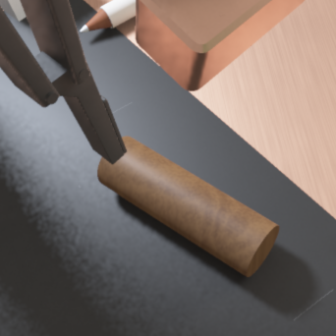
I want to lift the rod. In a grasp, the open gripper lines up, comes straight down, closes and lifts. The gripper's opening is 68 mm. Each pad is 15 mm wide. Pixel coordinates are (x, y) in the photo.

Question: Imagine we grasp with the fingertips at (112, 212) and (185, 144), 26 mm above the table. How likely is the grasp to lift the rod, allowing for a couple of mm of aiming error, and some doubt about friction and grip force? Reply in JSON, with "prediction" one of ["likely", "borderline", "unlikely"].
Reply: {"prediction": "borderline"}
